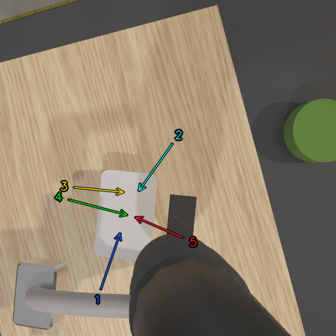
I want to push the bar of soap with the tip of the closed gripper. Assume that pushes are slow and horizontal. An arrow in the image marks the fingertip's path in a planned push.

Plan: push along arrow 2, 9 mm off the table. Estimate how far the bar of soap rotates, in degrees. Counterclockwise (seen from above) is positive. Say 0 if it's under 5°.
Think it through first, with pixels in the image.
The push goes from (172, 143) to (139, 190).
In the image, it goes mostly down.
The center of mass is at (126, 213).
The push's line passes through the center of mass.
Pushing down, through the center of mass, slides it with almost no turn.
Answer: 0
